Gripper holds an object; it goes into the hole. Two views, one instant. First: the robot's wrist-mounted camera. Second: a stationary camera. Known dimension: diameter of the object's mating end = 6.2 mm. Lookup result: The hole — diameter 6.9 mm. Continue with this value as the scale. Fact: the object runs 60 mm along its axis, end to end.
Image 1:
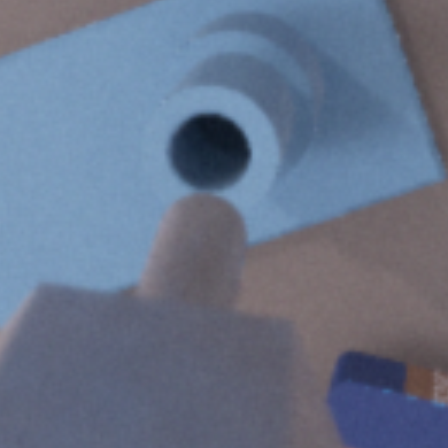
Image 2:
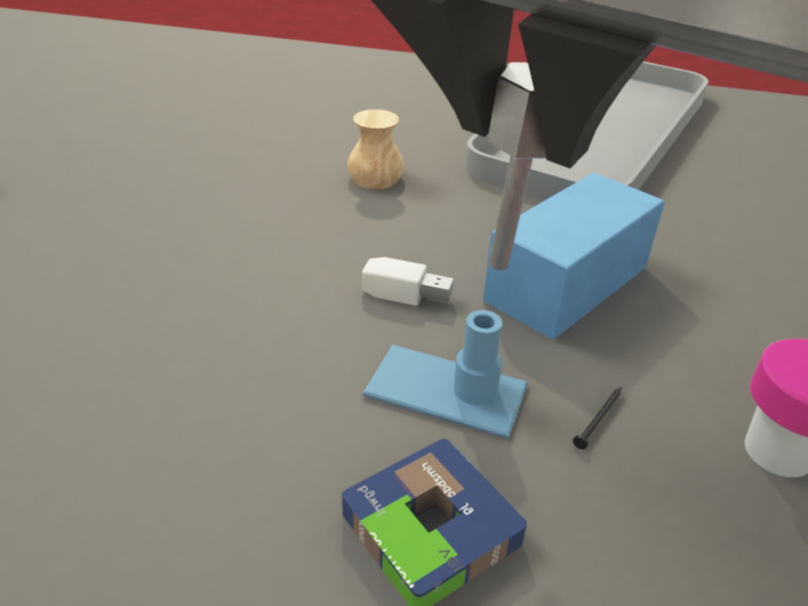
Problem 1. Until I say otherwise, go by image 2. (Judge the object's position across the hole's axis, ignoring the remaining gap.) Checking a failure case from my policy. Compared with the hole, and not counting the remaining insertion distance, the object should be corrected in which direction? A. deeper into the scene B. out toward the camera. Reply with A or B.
A
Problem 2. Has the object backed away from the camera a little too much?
No
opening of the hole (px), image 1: (210, 153)
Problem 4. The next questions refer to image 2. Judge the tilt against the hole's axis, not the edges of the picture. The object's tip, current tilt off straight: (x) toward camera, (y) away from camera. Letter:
y
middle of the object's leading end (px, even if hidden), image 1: (203, 232)
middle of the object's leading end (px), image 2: (498, 266)
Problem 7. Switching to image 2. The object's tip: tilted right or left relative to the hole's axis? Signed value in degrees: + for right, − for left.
-4
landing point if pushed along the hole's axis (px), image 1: (240, 156)
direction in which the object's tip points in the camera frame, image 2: [-0.09, 0.76, 0.64]
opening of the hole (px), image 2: (484, 321)
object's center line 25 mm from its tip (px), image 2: (513, 195)
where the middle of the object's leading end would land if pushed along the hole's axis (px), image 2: (490, 325)
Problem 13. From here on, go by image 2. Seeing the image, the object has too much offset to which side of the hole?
The right
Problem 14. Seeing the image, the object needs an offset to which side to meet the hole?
The left
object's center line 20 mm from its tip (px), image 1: (180, 328)
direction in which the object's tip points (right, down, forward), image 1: [-0.05, -0.28, 0.96]
